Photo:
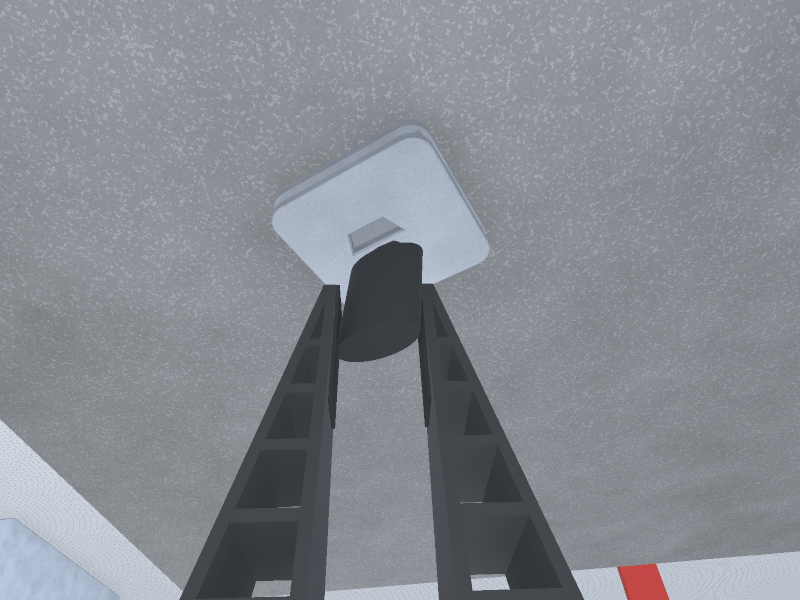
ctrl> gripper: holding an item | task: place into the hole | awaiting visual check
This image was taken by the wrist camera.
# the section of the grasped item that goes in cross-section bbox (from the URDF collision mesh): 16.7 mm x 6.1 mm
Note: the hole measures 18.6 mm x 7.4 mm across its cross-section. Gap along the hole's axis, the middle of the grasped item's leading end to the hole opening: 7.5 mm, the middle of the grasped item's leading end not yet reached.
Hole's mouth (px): [372, 234]
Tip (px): [388, 247]
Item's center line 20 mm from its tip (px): [383, 288]
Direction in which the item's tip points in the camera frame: [0.05, -0.66, 0.75]
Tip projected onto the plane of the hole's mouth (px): [387, 232]
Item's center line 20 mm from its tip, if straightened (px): [390, 291]
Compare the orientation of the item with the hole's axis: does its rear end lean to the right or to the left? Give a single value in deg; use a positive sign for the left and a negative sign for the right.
+6
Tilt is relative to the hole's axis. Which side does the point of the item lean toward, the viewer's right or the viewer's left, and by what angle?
The viewer's right, 6°
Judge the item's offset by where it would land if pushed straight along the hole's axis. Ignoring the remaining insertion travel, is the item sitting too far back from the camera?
No.
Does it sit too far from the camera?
No.
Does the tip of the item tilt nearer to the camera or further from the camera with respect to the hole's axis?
Further
